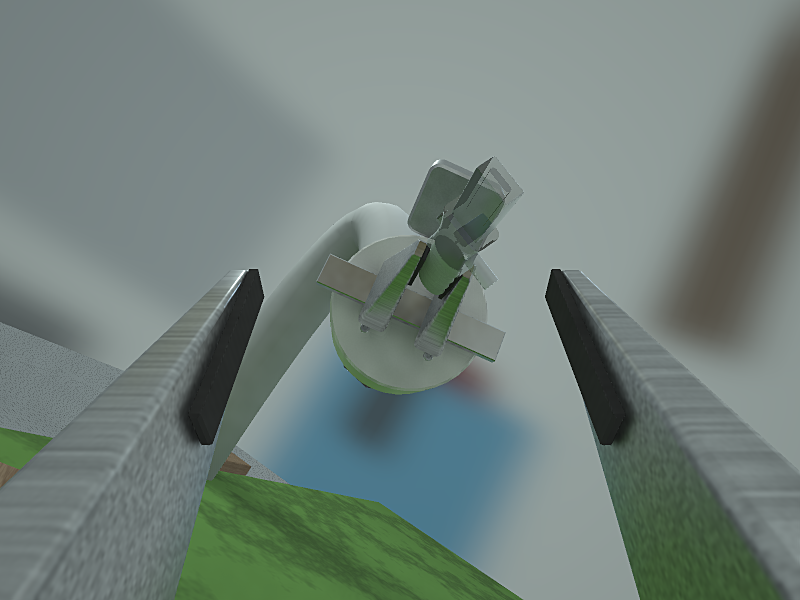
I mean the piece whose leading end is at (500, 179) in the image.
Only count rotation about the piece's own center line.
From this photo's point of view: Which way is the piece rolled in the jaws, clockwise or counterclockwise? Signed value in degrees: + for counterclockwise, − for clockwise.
-30

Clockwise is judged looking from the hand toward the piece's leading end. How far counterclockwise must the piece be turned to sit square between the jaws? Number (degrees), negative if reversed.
-30
